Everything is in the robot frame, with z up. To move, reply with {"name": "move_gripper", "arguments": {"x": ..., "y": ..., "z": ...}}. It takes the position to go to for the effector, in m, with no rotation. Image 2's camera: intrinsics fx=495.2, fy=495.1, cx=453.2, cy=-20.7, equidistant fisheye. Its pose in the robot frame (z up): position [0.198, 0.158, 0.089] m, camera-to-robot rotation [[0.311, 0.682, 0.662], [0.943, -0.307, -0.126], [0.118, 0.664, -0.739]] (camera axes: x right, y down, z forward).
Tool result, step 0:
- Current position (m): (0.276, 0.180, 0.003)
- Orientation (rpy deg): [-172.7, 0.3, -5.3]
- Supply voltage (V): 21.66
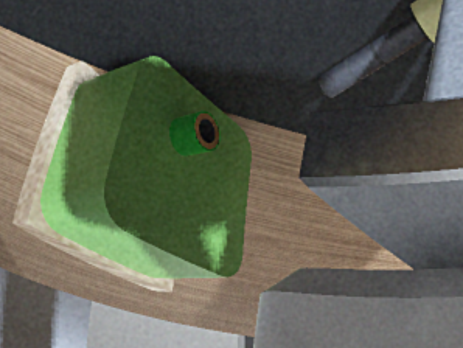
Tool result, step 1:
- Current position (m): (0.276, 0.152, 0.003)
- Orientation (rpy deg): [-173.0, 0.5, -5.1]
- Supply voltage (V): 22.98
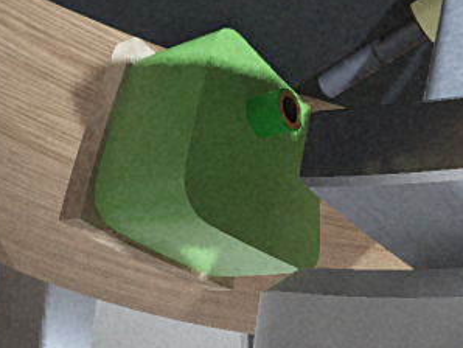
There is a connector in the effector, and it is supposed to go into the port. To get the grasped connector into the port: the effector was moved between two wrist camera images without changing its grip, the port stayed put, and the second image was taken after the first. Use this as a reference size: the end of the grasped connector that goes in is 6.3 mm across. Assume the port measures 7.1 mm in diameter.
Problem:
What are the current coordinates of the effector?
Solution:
(0.276, 0.152, 0.003)
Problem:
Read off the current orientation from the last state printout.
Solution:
[-173.0, 0.5, -5.1]
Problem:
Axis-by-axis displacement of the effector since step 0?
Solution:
(0.000, -0.028, 0.000)
